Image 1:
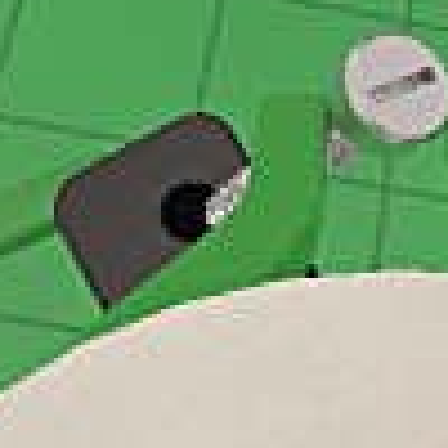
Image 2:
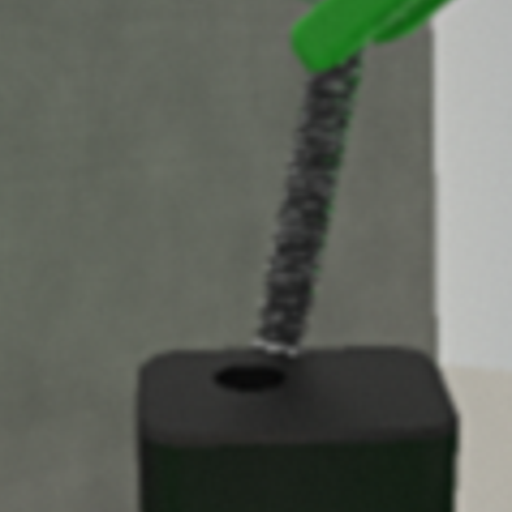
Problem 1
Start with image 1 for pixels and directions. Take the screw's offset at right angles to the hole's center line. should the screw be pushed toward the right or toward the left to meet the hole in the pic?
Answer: toward the left

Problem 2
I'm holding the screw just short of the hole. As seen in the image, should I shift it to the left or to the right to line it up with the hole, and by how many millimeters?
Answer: To the left, 3.9 mm

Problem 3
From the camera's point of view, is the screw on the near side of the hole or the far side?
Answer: The near side.

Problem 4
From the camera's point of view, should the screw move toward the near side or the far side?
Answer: Toward the far side.

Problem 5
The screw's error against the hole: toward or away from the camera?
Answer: Toward

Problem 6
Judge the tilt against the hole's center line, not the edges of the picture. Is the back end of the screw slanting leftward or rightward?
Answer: It slants rightward.

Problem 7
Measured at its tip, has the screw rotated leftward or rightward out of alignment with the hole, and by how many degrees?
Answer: Leftward, 26.3°
